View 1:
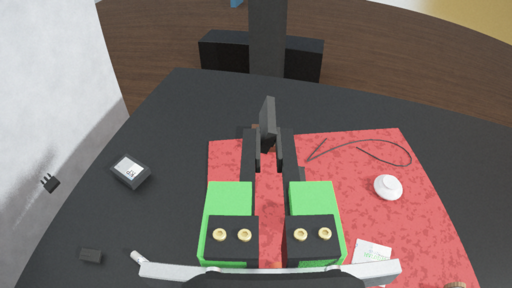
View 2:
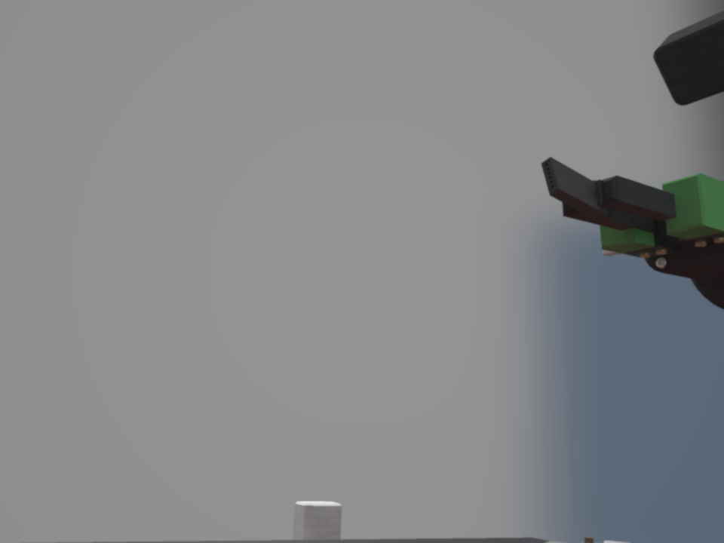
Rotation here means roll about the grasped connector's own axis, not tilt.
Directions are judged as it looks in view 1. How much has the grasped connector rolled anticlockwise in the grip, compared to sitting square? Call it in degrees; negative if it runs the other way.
-18

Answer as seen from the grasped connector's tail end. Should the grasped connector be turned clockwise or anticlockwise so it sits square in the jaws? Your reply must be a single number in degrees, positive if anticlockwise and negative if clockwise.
18

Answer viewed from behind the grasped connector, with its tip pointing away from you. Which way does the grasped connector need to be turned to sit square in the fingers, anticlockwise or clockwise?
Anticlockwise

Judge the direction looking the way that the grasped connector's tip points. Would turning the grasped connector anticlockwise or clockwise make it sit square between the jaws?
Anticlockwise

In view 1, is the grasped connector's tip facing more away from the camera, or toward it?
Away
